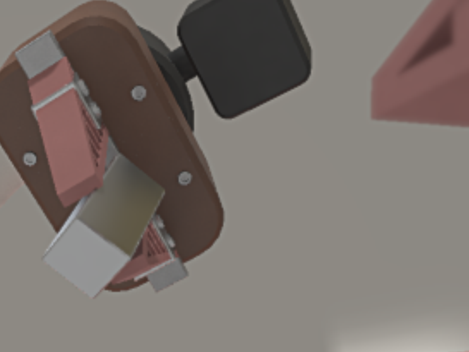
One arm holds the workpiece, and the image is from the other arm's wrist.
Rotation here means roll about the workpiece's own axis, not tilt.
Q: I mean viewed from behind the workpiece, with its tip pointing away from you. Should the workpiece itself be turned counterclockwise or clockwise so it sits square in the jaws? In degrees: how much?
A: Counterclockwise, 23°
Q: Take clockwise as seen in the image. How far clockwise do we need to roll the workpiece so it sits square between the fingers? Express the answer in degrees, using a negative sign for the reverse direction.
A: 23
